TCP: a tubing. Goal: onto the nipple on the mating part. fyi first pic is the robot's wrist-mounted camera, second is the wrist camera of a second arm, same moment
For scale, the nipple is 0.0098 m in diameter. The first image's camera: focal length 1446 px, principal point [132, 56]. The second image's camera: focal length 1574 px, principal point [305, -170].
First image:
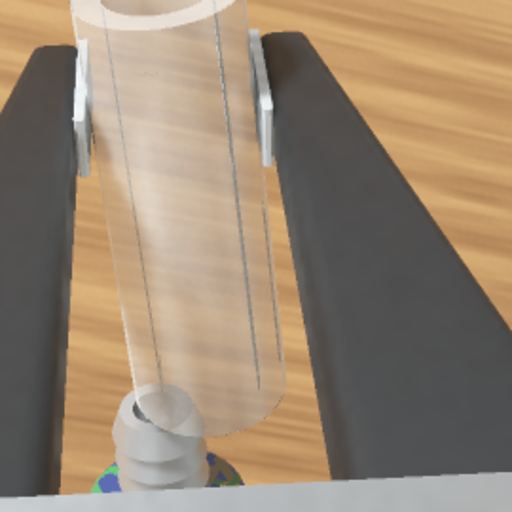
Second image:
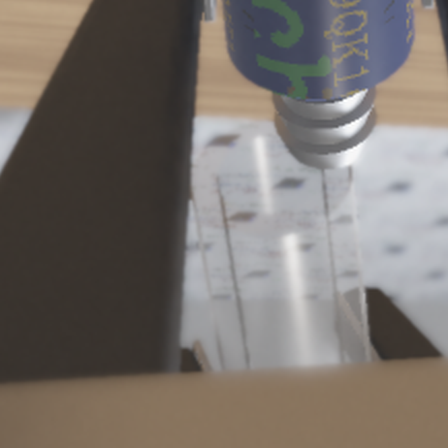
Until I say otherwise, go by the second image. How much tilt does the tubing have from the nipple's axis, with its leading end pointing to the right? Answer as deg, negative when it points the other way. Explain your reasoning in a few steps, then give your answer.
Leading end at [270, 173]
20 mm back along its center line: [289, 316]
If it were straight, that would be at [283, 319]
The difference has a component of 6.4 px to the right
At about 9.92 px/mm, that's 6.4 / 9.92 = 0.6 mm
Its rear end leans asin(0.6 / 20) = 2° that way, so its leading end points to the left
Answer: -2
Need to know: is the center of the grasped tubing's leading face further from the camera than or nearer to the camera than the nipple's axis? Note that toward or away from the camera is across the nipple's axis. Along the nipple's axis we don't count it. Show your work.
The second image: leading end at [270, 173], nipple at [326, 140]
The first image: leading end at [210, 386], nipple at [156, 407]
Let g be the gap along the axis, d the offset away from the second image's camera, and s the offset to the right in the second image
s ≈ -5.5 mm
In the second image it looks 2.7 mm out along the axis: 0.73 g - 0.68 d - 0.02 s = 2.7
In the first image it looks 1.4 mm out along the axis: 0.76 g + 0.62 d - 0.18 s = 1.4
Solving: g = 1.9 mm, d = -1.7 mm
Answer: Nearer
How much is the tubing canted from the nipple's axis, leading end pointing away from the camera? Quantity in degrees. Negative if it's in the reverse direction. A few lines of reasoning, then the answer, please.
Leading end at [270, 173]
20 mm back along its center line: [289, 316]
If it were straight, that would be at [283, 319]
The difference has a component of 2.0 px further from the camera
At about 7.82 px/mm, that's 2.0 / 7.82 = 0.3 mm
Its rear end leans asin(0.3 / 20) = 1° that way, so its leading end points nearer to the camera
Answer: -1
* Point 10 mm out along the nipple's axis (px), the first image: [147, 329]
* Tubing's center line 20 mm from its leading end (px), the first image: [188, 224]
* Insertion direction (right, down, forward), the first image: [0.10, 0.89, 0.45]
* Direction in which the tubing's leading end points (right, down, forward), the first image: [0.13, 0.89, 0.45]
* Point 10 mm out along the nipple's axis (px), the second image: [331, 216]
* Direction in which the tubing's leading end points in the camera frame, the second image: [-0.08, -0.84, -0.54]
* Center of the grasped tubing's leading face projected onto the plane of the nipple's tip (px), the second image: [269, 158]
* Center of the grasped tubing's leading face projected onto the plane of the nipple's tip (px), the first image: [212, 401]
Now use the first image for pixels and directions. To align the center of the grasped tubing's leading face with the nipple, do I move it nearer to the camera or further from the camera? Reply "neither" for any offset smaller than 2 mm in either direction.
neither
